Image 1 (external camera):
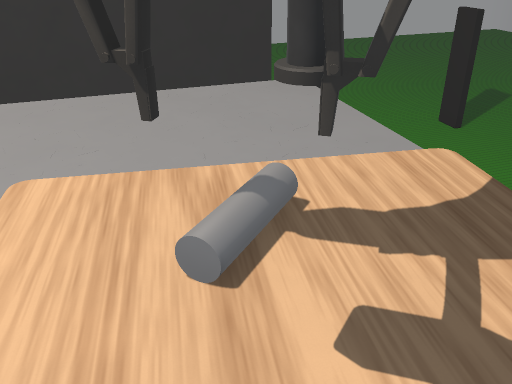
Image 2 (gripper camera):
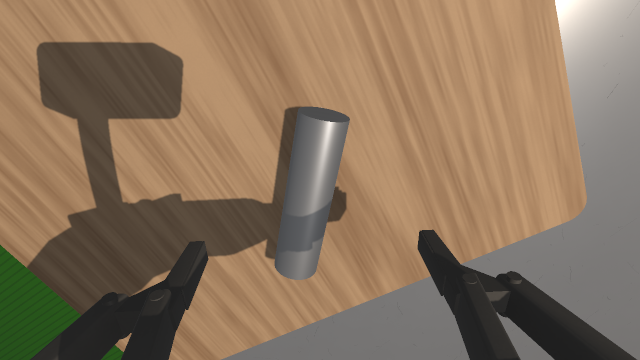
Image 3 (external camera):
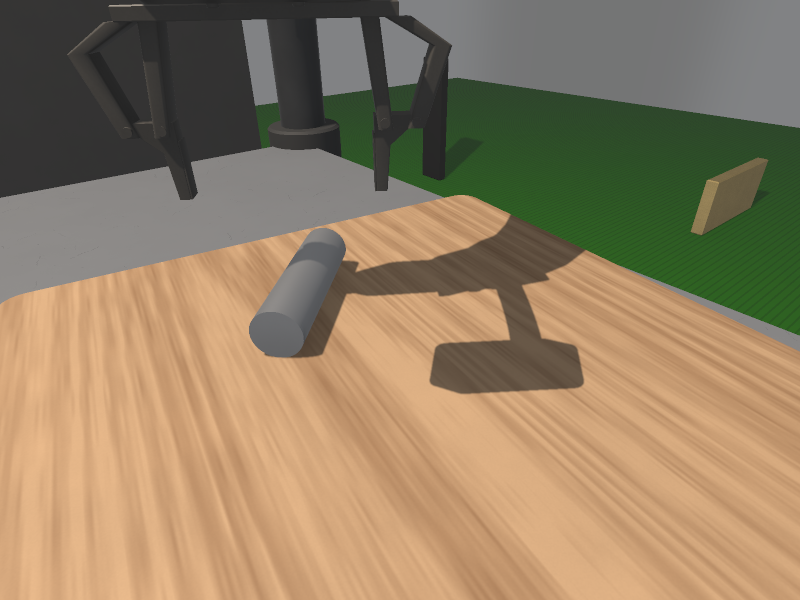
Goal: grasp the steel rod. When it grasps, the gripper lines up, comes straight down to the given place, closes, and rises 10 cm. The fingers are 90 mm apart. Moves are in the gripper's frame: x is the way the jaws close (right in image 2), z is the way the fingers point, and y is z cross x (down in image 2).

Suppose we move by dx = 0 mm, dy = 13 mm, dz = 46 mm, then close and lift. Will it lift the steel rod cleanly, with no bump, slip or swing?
No
